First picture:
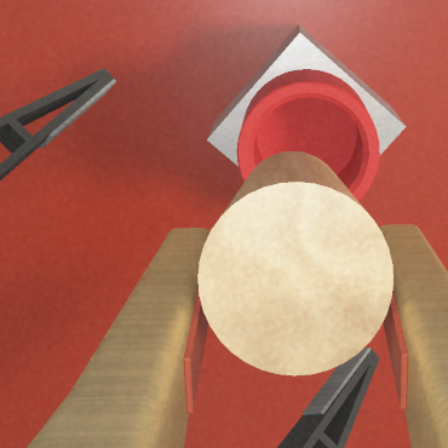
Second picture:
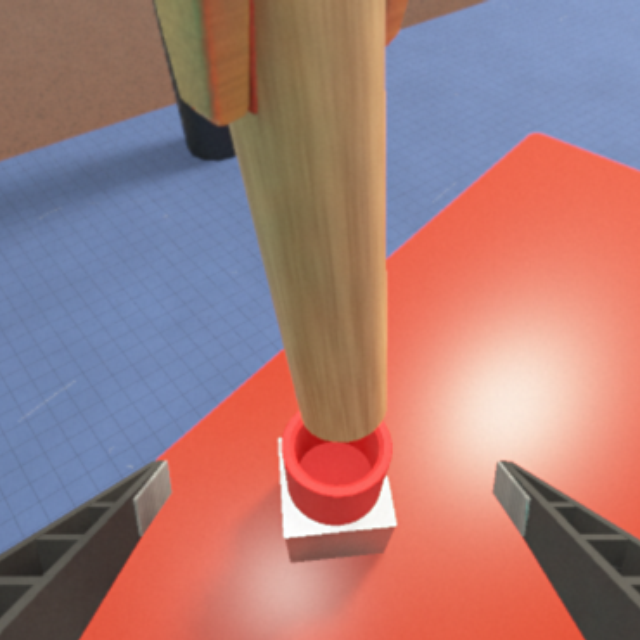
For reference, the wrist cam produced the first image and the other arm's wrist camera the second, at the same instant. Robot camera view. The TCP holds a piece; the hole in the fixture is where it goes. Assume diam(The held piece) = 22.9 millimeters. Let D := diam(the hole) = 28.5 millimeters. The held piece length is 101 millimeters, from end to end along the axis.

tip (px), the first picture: [292, 201]
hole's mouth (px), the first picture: [308, 153]
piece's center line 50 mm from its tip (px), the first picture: [293, 228]
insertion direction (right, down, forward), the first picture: [-0.03, -0.23, 0.97]
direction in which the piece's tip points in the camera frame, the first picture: [-0.03, -0.07, 1.00]
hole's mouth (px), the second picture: [336, 444]
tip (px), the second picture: [343, 406]
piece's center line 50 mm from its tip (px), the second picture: [320, 226]
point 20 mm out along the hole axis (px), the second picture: [339, 411]
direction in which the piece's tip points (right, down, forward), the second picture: [0.10, 0.61, 0.79]
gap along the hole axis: 32.1 mm
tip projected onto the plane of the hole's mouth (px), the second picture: [338, 460]
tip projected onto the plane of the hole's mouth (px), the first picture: [292, 170]

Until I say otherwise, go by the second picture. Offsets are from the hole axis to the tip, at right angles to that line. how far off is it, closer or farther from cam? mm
closer, 6.2 mm

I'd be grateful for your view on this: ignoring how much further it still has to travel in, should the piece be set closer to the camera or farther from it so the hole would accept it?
farther

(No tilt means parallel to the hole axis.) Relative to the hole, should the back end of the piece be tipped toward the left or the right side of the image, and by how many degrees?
Toward the right side, 7 degrees

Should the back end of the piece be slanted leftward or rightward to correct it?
It should be slanted rightward.

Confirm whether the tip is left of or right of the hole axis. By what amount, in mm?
right, 0.9 mm

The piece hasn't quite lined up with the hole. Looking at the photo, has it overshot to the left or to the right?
It has overshot to the right.

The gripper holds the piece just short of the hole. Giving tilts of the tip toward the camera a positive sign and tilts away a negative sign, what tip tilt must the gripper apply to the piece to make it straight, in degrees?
-6°

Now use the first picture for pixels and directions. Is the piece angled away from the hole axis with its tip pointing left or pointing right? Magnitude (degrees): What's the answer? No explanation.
0°
